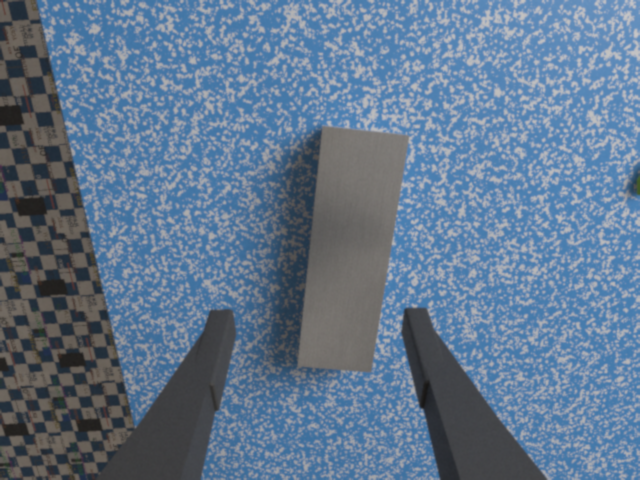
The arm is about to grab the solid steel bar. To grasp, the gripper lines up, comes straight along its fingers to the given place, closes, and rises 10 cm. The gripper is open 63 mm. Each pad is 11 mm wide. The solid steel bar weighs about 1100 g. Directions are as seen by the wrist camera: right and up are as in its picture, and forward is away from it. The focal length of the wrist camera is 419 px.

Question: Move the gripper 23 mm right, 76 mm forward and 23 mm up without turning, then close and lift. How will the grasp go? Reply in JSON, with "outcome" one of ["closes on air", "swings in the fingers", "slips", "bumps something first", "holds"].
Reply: {"outcome": "holds"}

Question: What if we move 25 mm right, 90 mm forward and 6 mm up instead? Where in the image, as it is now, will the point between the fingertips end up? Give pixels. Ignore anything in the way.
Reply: (361, 280)

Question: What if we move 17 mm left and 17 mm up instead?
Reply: (272, 275)

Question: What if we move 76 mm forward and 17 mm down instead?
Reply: (319, 326)

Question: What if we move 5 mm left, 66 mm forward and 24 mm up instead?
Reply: (309, 252)
